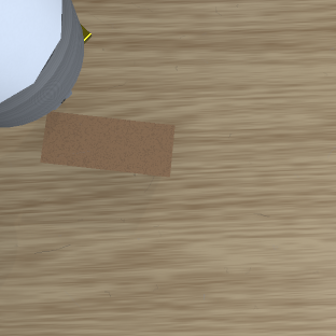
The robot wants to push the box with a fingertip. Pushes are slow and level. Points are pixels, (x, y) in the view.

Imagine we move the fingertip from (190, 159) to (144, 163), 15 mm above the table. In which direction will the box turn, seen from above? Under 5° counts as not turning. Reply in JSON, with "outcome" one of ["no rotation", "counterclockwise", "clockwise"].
{"outcome": "clockwise"}
